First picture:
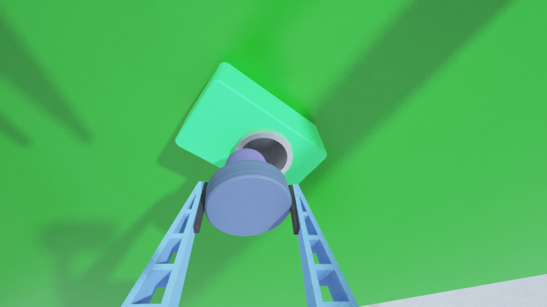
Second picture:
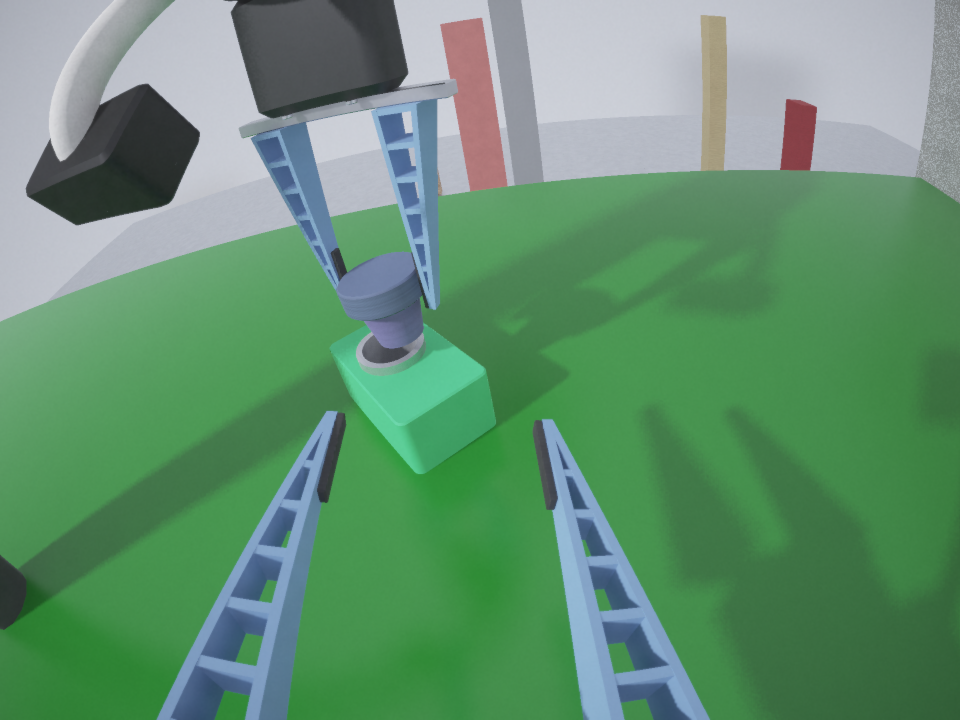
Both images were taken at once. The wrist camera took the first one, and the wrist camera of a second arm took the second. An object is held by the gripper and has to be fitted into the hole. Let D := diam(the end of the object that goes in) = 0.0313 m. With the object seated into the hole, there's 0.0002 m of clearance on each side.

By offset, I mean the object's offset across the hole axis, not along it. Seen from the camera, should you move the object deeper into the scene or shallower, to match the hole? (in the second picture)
Deeper
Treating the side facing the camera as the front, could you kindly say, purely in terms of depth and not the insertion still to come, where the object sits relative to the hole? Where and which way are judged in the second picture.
In front of it
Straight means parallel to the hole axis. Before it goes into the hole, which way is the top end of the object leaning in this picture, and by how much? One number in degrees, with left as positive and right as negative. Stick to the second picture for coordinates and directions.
3.9°
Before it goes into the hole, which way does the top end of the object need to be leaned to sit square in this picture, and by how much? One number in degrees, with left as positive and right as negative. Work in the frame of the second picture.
-3.9°
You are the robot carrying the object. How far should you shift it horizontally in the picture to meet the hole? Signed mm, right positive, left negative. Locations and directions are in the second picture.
-8 mm
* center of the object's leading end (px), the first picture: (245, 164)
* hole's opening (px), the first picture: (263, 158)
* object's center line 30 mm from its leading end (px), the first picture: (248, 199)
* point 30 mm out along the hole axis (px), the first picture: (264, 189)
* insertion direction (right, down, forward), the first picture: [-0.05, -0.57, 0.82]
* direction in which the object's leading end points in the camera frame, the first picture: [-0.14, -0.57, 0.81]
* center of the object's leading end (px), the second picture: (401, 333)
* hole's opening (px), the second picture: (389, 344)
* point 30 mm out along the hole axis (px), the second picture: (374, 298)
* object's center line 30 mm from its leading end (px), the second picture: (382, 285)
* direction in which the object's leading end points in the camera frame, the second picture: [0.23, 0.76, 0.60]
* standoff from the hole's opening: 10 mm
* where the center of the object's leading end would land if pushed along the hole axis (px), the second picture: (406, 348)
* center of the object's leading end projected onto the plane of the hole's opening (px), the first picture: (246, 155)
